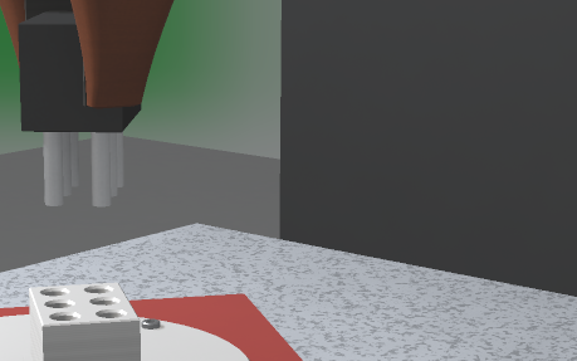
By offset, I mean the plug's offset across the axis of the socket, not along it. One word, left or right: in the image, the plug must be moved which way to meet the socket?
left
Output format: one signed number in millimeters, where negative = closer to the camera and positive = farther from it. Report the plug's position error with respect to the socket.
-2.9
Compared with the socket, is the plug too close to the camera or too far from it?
Too close
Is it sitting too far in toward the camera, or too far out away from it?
Too far in toward the camera
